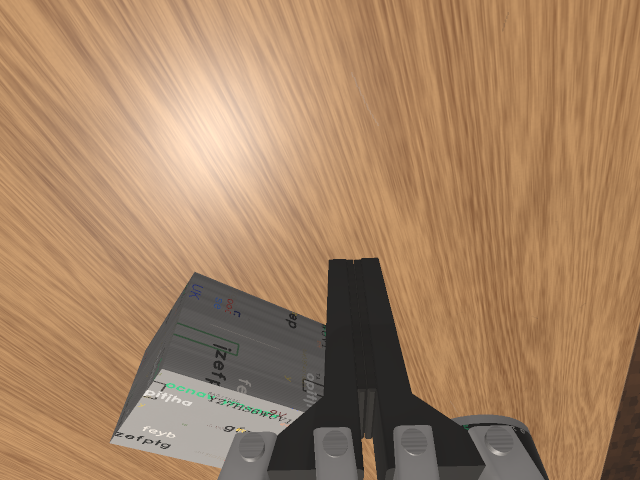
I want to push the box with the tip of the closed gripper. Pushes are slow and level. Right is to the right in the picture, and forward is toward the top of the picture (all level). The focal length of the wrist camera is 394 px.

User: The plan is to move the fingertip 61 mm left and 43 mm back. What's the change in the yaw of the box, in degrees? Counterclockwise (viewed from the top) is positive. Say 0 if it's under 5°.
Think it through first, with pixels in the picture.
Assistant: The push goes from [353, 286] to [182, 366].
In the picture, it goes mostly left.
The center of mass is at [242, 385]. Projected to the push's height, it's at [239, 401].
The push's line passes above the center of mass.
Pushing left, above the center of mass, turns it counterclockwise.
Answer: 33

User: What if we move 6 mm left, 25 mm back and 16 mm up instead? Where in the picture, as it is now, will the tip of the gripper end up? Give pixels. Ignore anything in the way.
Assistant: [334, 378]
